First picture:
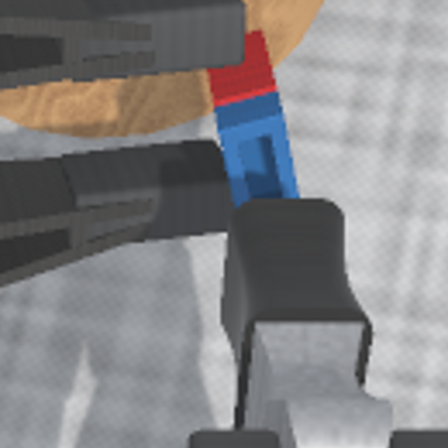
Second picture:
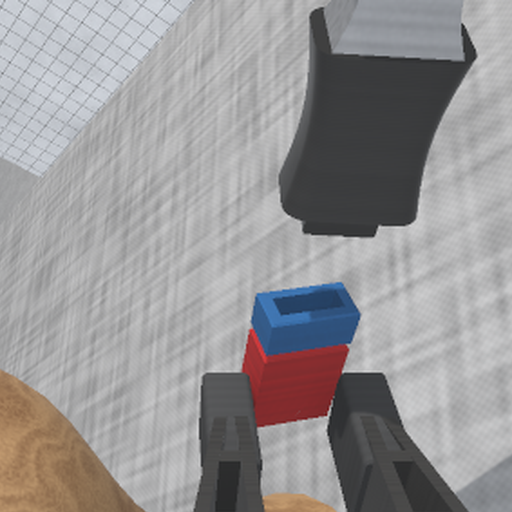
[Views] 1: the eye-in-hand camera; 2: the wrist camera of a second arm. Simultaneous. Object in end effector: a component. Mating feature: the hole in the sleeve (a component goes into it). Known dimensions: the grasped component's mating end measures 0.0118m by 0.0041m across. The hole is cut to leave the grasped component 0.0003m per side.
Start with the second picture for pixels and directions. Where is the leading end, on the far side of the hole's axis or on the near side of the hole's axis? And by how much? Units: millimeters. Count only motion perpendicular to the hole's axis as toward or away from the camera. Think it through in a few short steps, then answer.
The second picture: leading end at (336, 228), hole at (308, 302)
The first picture: leading end at (276, 245), hole at (261, 177)
Let g be the gap along the axis, d the offset away from the second picture's camera, and s the offset to the right in the second picture
s ≈ 1.4 mm
In the second picture it looks 12.5 mm out along the axis: 0.76 g + 0.64 d = 12.5
In the first picture it looks 0.0 mm across the axis (right is positive): 0.86 d - 0.52 s = 0.0
Solving: g = 15.7 mm, d = 0.8 mm
Final answer: far side, 0.8 mm
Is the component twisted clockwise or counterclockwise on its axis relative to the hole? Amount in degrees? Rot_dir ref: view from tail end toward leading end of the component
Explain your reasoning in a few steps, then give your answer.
Across its leading end, its midline runs from (302, 226) to (370, 230)
Matched to the hole, that would run from (304, 232) to (368, 224)
So it's rolled about 16° clockwise
Final answer: clockwise, 16°
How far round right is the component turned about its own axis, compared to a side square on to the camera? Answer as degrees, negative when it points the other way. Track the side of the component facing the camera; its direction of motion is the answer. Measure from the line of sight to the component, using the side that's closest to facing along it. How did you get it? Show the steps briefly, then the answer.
Across its leading end, its midline runs from (302, 226) to (370, 230)
Square to the camera, that would run from (303, 221) to (370, 236)
So it's rolled about 16° right
Final answer: 16
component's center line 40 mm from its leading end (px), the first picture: (309, 430)
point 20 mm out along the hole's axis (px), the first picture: (277, 252)
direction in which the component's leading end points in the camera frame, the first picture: [0.03, -0.68, 0.73]
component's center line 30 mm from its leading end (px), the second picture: (389, 42)
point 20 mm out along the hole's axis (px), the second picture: (333, 207)
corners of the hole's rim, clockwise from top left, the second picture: (272, 298), (335, 289), (345, 306), (280, 315)
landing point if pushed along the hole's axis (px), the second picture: (316, 301)
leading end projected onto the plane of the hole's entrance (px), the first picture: (264, 187)
